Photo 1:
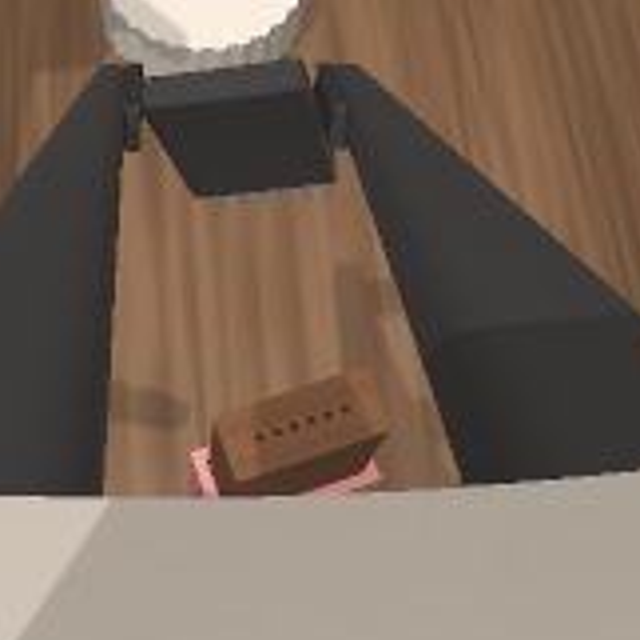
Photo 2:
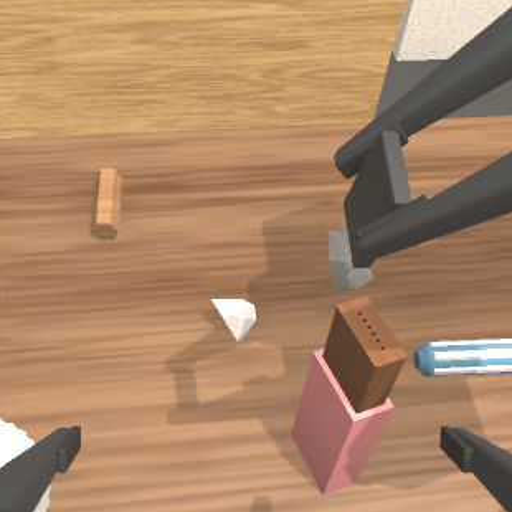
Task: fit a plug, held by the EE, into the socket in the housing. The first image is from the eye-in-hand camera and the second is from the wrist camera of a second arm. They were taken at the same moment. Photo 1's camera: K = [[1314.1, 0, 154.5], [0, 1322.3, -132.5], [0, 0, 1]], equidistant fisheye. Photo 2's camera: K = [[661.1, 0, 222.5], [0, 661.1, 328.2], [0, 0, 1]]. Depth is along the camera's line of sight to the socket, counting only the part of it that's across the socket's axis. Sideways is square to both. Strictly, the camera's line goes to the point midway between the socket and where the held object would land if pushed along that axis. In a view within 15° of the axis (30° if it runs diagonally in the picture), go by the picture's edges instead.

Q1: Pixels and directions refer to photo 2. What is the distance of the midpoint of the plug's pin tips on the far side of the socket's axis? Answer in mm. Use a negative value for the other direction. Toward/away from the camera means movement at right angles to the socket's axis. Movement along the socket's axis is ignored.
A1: -12.6
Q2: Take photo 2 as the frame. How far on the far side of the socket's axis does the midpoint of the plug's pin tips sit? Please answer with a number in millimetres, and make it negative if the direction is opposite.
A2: -12.6
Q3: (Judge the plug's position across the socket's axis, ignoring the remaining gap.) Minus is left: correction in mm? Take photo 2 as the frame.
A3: 12.1 mm
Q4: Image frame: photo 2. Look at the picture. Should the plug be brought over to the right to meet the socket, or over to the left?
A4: right
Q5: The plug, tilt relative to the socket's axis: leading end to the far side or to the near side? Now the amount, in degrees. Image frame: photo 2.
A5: Far side, 12°
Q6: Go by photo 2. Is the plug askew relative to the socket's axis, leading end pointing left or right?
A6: Left
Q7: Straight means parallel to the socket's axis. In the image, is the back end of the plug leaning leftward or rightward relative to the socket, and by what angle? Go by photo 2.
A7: Rightward, 9°
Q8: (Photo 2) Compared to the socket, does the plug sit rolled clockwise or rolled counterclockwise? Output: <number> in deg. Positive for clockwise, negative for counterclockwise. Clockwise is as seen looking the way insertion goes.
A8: +18
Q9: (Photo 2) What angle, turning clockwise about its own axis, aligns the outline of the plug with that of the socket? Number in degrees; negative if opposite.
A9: -18
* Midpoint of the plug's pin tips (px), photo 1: [276, 200]
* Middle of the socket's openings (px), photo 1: [302, 423]
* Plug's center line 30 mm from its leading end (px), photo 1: [224, 90]
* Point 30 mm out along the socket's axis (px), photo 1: [327, 355]
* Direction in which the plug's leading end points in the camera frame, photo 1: [0.25, 0.57, 0.78]
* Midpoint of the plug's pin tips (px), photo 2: [345, 252]
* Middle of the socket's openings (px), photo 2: [371, 330]
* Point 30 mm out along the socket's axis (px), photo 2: [398, 257]
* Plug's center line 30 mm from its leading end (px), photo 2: [393, 172]
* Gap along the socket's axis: 39.2 mm
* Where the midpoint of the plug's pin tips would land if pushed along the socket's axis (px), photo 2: [317, 350]
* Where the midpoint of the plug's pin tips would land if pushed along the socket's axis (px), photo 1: [254, 316]
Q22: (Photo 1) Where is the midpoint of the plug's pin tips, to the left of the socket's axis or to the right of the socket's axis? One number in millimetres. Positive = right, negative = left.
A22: -10.6
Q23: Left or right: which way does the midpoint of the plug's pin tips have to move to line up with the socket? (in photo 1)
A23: Right
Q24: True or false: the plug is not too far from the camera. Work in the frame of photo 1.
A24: False
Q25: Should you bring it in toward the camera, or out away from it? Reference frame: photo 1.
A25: In toward the camera
